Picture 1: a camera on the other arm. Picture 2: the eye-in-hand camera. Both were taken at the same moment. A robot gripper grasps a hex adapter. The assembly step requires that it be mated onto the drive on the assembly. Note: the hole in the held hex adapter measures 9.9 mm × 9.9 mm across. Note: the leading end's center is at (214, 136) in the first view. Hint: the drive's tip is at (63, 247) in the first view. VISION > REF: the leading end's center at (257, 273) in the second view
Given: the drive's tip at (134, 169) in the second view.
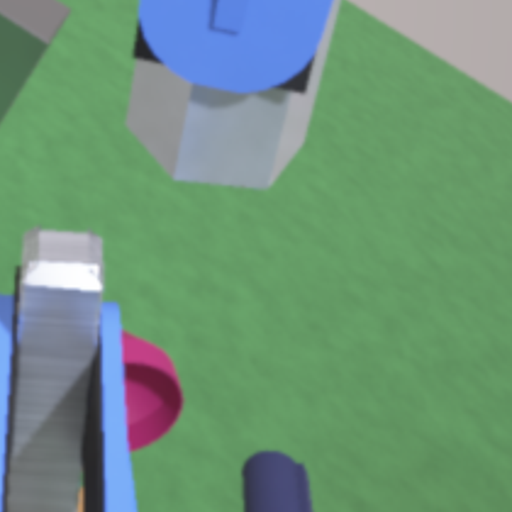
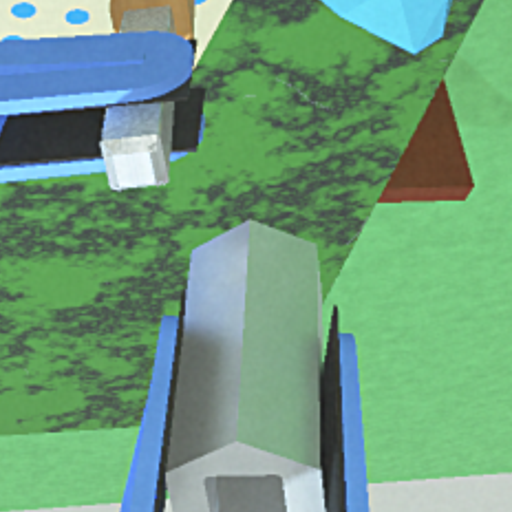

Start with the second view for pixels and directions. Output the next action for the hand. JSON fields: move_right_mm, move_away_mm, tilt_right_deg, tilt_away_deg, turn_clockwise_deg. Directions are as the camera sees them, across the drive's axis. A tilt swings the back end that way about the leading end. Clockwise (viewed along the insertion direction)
{"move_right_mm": -20.0, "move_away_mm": -15.3, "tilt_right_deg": 3, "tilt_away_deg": -2, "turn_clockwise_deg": -1}
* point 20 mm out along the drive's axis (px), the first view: (77, 104)
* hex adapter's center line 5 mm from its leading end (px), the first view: (220, 104)
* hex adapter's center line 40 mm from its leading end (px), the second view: (247, 489)
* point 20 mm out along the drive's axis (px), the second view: (124, 252)
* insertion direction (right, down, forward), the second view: [0.01, -0.49, 0.87]
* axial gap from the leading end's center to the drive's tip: 6 mm
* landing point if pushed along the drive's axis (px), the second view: (256, 250)
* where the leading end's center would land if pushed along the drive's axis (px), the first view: (208, 171)

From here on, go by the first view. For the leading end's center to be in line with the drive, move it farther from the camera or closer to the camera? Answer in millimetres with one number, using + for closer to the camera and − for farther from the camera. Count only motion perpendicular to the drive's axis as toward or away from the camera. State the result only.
19

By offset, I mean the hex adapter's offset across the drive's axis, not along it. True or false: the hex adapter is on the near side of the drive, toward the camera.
False

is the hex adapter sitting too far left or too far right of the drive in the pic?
too far right

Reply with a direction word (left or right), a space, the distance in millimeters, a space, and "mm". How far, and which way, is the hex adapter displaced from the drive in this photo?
right 16 mm
